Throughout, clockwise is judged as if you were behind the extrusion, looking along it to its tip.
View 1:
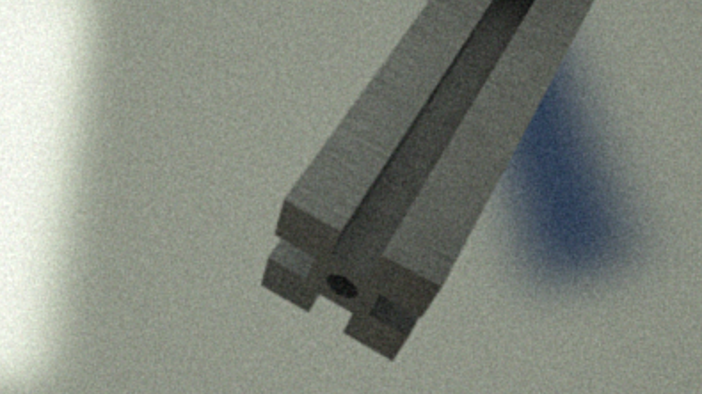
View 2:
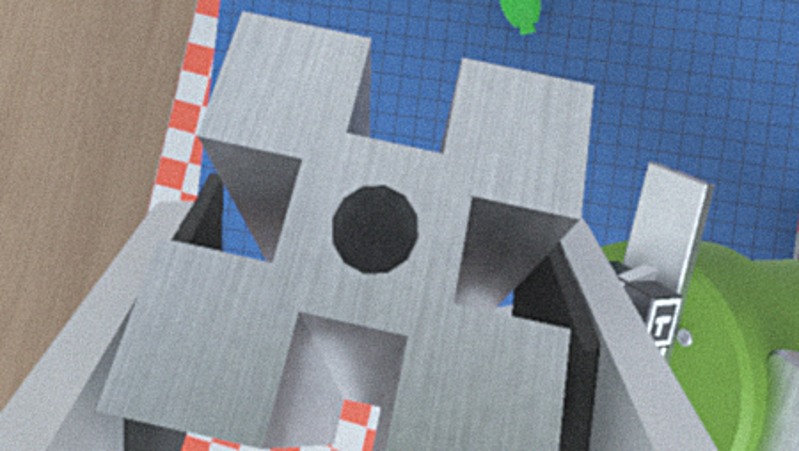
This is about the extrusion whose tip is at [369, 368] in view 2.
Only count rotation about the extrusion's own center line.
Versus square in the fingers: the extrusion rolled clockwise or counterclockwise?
clockwise
